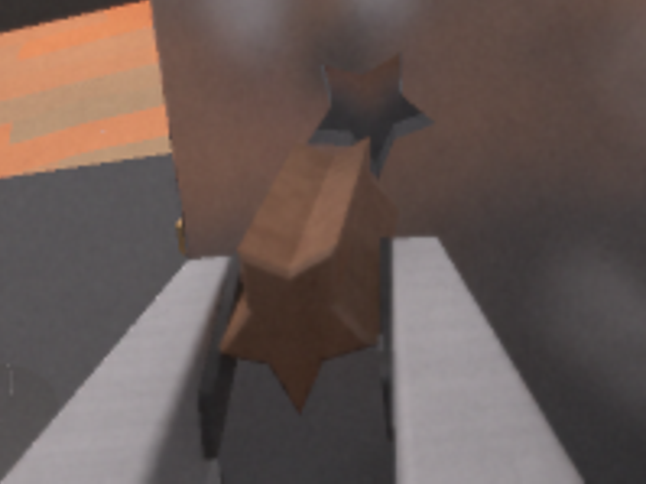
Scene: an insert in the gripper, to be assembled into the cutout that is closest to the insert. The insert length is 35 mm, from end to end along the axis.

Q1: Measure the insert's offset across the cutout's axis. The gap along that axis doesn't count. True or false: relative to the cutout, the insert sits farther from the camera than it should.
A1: True

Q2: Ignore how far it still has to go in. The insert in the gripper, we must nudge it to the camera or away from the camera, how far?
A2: To the camera, 2 mm.

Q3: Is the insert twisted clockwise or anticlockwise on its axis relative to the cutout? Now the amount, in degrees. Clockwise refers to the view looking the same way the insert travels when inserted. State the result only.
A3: clockwise, 2°

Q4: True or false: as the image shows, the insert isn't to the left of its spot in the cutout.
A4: False

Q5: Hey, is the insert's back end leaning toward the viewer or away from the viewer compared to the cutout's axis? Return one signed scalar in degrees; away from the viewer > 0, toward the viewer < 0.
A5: -10

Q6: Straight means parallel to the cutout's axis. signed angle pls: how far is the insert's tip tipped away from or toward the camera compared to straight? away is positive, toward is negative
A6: +10°

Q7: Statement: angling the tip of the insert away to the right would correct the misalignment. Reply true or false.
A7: false

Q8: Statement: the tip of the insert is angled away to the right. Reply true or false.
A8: true
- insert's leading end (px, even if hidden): (337, 191)
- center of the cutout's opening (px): (368, 112)
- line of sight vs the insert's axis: 19°
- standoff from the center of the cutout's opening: 18 mm
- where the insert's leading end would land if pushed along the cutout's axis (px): (336, 126)
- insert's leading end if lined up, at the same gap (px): (373, 175)
